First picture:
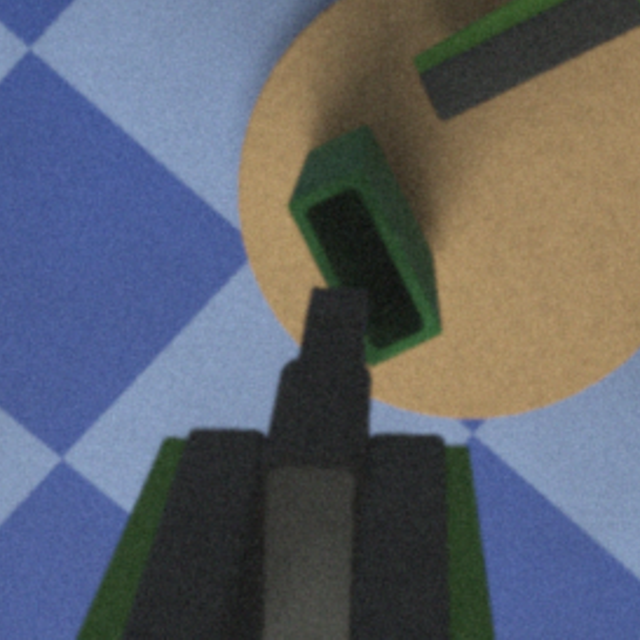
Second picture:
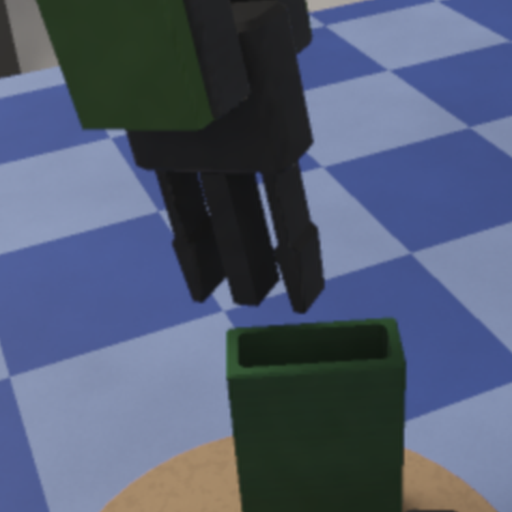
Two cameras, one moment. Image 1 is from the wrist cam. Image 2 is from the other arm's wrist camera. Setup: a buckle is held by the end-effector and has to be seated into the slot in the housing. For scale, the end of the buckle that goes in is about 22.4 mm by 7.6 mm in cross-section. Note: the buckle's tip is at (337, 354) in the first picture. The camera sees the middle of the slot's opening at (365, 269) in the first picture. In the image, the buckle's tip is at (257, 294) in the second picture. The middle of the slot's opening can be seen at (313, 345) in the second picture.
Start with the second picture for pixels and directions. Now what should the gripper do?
Swing the buckle's tail end 8° right and 5° closer to the camera, pivoting on its tip. Roll it 28° counterclockwise, as seen from its tail end. Move the buckle 8 mm right and 8 mm closer to the camera. Then push it straight in.
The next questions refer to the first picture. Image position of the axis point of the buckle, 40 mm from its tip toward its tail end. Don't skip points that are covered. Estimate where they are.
(311, 543)
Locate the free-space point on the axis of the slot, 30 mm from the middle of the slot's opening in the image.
(359, 341)
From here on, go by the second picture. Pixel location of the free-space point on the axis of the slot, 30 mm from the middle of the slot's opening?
(305, 171)
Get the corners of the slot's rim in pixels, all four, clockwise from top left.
(237, 333), (386, 323), (393, 358), (237, 368)
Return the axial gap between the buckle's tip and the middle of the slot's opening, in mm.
4 mm
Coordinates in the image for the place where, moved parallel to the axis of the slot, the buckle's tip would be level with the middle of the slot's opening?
(259, 316)
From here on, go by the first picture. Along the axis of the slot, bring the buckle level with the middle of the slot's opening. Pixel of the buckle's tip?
(338, 343)
